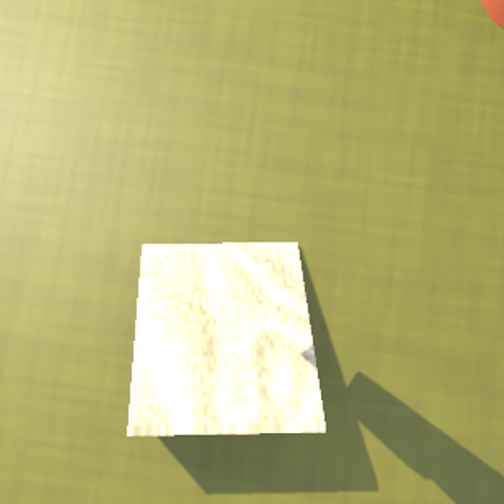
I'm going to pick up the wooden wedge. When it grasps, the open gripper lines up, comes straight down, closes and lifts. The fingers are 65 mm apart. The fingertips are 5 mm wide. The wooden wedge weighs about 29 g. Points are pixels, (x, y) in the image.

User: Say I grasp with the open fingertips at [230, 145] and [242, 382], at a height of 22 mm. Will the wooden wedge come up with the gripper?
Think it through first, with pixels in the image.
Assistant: Way in: a finger hits the wooden wedge at [239, 421].
Answer: No
